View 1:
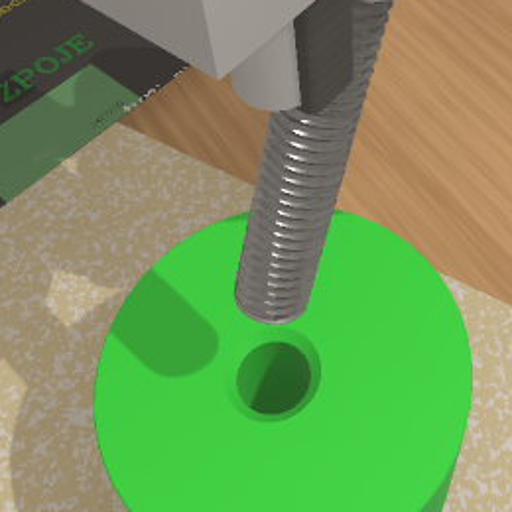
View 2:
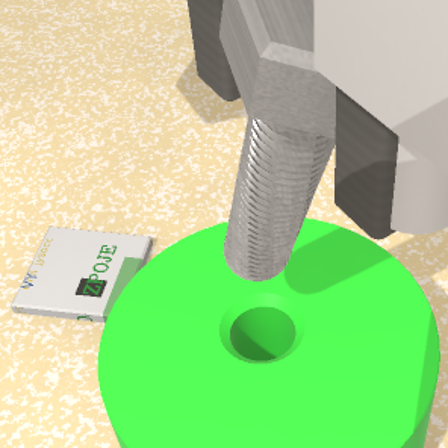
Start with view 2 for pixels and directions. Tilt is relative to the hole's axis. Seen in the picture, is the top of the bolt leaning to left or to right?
right

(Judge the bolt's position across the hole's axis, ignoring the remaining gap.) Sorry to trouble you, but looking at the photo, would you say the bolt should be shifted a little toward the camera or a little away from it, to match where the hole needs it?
away

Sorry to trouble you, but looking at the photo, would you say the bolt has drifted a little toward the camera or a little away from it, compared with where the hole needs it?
toward

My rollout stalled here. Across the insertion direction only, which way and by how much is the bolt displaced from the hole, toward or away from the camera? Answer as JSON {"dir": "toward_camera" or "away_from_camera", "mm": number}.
{"dir": "toward_camera", "mm": 2.2}

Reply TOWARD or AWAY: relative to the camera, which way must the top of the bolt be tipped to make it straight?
AWAY

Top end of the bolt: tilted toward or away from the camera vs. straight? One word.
toward
